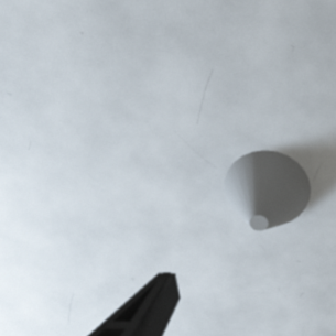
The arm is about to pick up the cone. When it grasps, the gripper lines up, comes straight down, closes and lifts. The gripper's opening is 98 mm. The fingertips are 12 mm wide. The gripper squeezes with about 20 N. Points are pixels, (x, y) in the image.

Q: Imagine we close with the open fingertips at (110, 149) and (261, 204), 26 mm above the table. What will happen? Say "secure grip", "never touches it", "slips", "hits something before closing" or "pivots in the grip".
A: hits something before closing
